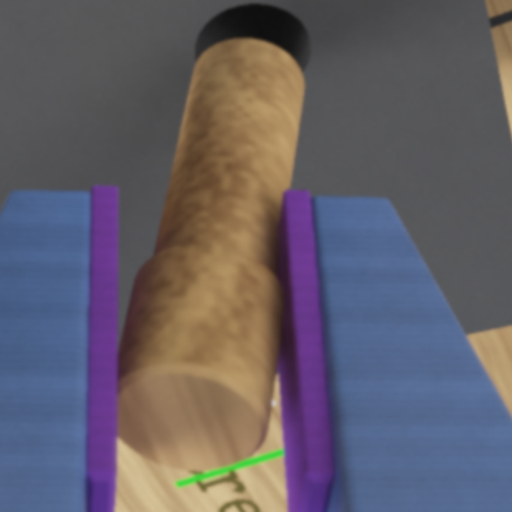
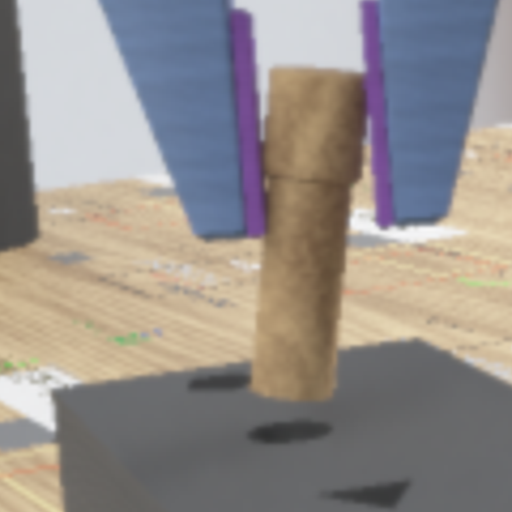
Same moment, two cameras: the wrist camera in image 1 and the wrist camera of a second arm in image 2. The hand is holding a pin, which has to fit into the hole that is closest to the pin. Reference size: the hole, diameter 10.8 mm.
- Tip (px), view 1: (248, 82)
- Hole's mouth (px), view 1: (253, 51)
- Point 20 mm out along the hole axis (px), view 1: (266, 197)
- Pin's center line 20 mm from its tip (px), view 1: (219, 239)
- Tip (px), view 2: (291, 392)
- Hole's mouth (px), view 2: (289, 432)
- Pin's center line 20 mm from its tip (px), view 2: (306, 228)
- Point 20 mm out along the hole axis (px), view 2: (275, 270)
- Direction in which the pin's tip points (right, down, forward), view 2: [-0.08, 0.99, 0.13]
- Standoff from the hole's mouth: 5.0 mm
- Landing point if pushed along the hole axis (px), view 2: (294, 432)
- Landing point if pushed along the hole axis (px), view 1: (245, 48)
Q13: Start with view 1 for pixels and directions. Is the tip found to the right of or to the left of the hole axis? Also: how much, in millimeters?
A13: 0.7 mm left
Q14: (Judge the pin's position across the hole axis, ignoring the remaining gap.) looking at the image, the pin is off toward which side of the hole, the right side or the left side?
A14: the left side
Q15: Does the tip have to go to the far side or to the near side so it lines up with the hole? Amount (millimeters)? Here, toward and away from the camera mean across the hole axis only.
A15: 0.4 mm to the far side
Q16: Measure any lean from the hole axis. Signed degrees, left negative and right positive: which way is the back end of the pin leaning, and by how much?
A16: -9.9°
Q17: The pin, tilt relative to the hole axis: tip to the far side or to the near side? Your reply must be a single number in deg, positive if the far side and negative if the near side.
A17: -0.9
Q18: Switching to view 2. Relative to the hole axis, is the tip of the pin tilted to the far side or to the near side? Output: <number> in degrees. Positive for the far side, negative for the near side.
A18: -1.8
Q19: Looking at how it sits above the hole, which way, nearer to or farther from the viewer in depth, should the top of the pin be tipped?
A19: Toward the viewer
